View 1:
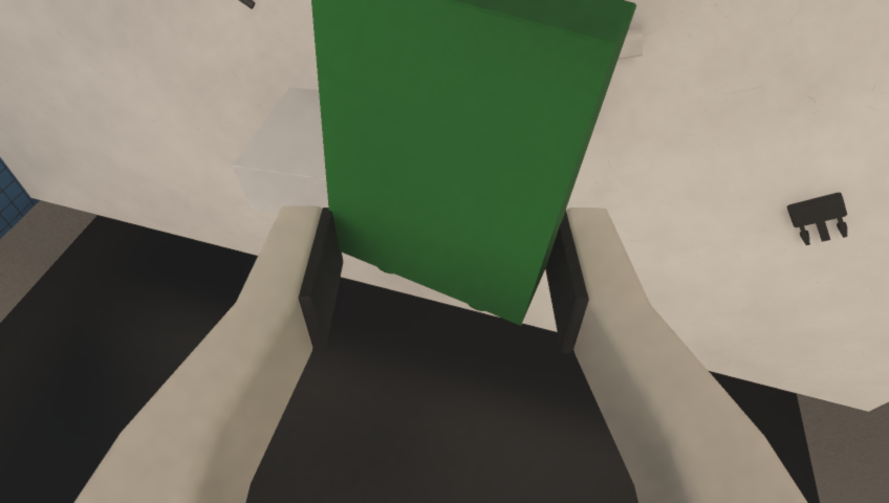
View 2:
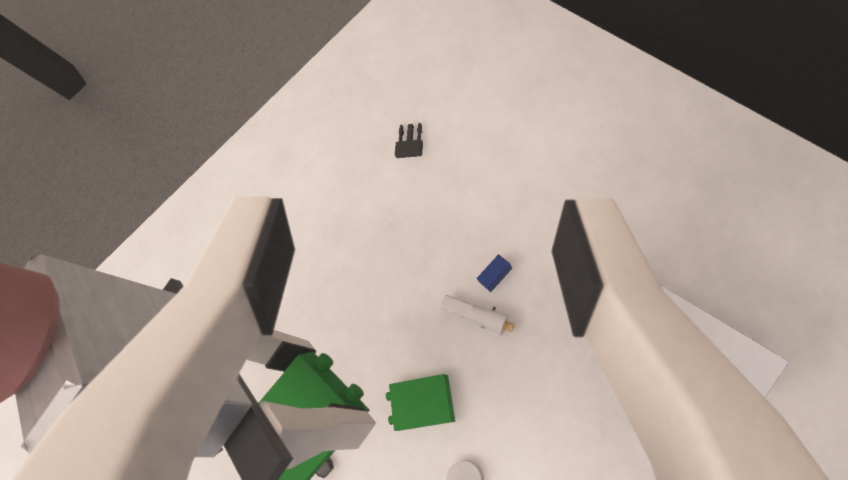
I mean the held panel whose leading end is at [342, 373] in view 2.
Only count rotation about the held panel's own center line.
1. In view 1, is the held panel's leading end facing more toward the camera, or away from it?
away
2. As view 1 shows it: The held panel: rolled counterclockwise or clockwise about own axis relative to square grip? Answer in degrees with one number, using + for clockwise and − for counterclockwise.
24
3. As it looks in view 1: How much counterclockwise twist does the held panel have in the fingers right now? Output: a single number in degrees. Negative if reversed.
-24
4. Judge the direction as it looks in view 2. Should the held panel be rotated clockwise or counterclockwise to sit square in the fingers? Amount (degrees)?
clockwise, 24°
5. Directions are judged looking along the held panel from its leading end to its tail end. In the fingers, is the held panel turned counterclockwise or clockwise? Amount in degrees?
counterclockwise, 24°
